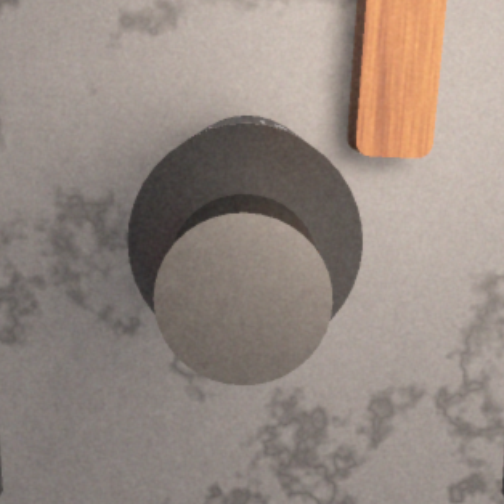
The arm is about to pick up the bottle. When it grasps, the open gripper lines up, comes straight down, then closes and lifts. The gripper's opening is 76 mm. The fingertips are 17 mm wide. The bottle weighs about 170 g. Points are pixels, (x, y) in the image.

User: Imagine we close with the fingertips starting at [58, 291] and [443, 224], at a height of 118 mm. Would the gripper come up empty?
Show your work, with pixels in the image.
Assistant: Way in: clear.
The fingers overlap it by 27 mm from their tips.
Width at the pads: 30 mm
Once gripped, the pads press on it about 30° from head-on.
Weight: about 170 g
Center of mass: [245, 214], 1 mm horizontally from the middle of where it's gripped
The pads can hold that.
Answer: No
